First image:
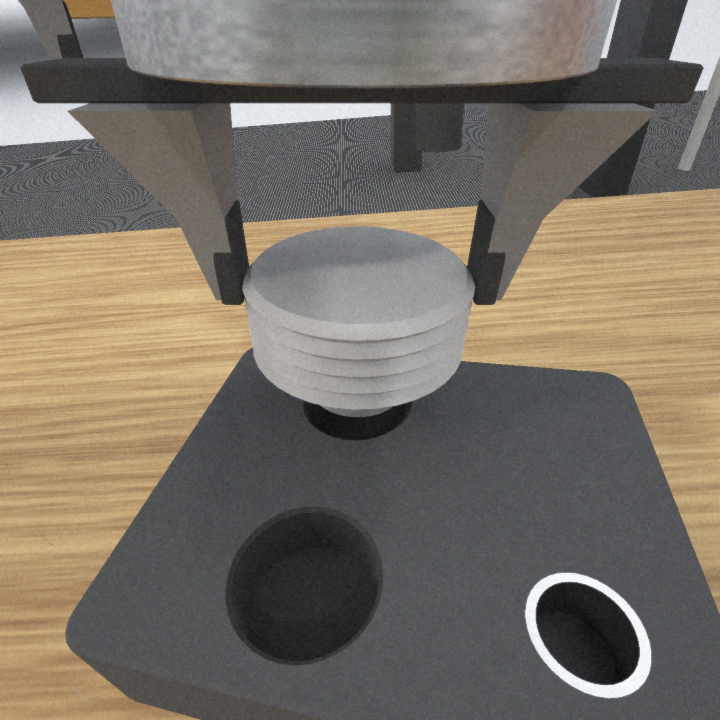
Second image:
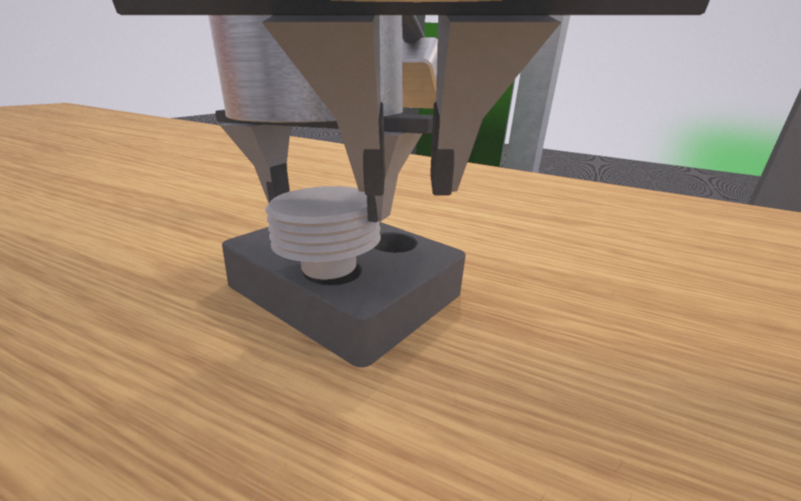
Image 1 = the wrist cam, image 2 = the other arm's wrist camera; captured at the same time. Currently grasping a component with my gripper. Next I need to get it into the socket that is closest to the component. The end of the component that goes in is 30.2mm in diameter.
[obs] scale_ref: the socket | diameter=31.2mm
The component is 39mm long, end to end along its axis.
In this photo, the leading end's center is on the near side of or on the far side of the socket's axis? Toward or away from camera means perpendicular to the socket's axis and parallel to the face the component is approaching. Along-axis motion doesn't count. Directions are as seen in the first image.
far side
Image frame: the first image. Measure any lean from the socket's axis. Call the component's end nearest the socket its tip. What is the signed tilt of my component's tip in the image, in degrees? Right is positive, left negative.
-4°
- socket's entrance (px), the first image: (357, 399)
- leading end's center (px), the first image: (356, 383)
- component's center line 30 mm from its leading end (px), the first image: (358, 296)
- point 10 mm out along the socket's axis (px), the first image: (355, 374)
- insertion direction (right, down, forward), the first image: [0.07, 0.78, 0.62]
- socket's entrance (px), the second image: (332, 270)
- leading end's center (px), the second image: (329, 266)
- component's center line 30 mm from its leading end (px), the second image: (324, 215)
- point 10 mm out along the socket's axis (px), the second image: (332, 254)
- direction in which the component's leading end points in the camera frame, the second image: [0.01, 0.91, 0.41]
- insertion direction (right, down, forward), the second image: [-0.05, 0.90, 0.43]
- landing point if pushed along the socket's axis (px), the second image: (329, 272)
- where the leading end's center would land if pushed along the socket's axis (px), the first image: (357, 392)
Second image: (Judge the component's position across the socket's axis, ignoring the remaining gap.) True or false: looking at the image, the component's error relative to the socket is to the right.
False
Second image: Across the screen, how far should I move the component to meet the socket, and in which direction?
1.9 mm to the right
